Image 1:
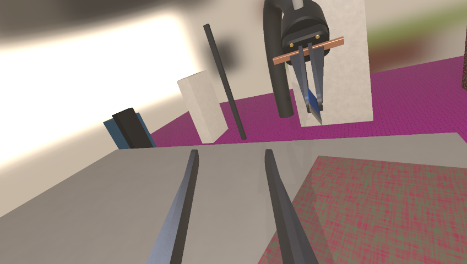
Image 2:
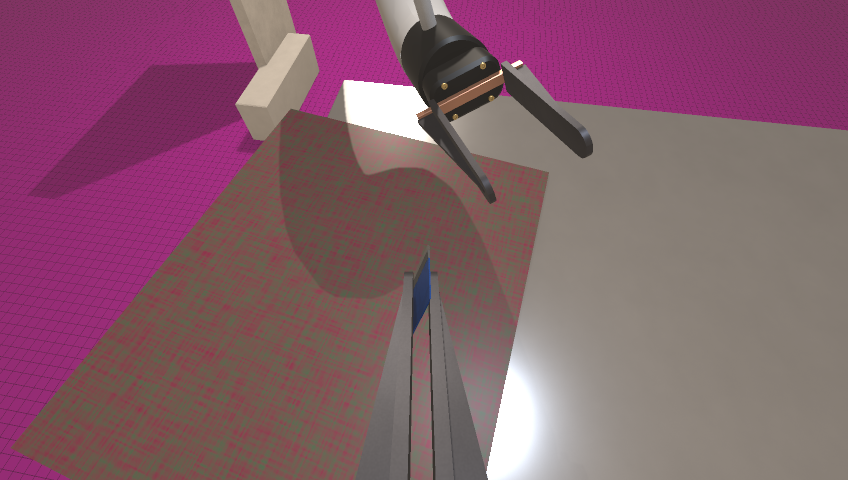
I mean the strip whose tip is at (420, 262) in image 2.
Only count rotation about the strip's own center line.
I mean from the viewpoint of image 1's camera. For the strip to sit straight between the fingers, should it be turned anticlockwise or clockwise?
Clockwise
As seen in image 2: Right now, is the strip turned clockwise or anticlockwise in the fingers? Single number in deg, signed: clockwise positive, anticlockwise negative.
+20
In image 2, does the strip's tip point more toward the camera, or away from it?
Away
